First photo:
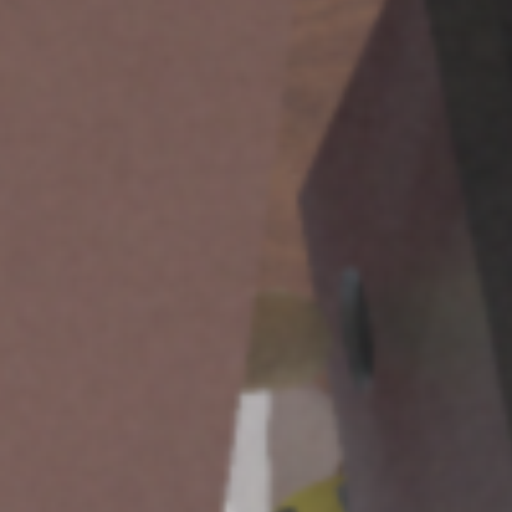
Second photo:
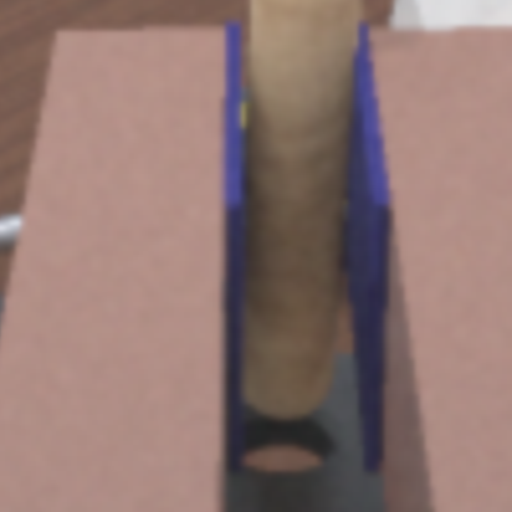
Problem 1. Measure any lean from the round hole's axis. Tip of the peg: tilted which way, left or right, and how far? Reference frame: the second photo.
2° to the left
